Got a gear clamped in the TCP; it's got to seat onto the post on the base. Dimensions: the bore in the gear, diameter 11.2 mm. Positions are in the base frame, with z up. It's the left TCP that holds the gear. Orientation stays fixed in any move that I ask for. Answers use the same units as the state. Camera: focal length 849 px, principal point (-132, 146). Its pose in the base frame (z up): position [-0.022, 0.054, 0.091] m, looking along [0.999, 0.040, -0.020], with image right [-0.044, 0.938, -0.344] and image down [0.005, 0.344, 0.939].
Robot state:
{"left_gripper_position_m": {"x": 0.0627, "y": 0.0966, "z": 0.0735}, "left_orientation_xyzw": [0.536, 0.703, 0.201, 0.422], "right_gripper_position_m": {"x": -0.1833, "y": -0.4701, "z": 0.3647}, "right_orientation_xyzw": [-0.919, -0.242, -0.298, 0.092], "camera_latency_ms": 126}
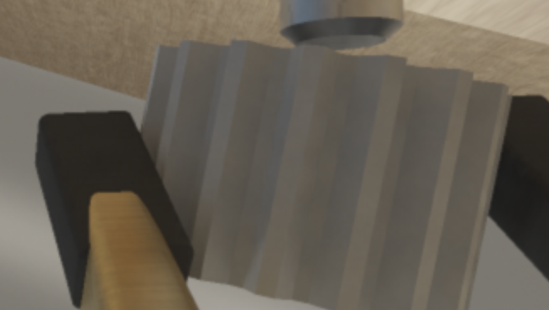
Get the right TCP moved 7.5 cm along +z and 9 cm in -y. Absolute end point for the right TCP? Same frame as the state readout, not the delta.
{"x": -0.1833, "y": -0.5601, "z": 0.4397}
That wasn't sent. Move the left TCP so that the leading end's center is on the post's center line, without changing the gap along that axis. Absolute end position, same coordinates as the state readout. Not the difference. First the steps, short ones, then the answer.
Now at {"x": 0.0627, "y": 0.0966, "z": 0.0735}
Move by {"x": -0.0005, "y": 0.0018, "z": -0.0006}
x: 0.0627 - 0.0005 = 0.0622
y: 0.0966 + 0.0018 = 0.0984
z: 0.0735 - 0.0006 = 0.0729
=> {"x": 0.0622, "y": 0.0984, "z": 0.0729}
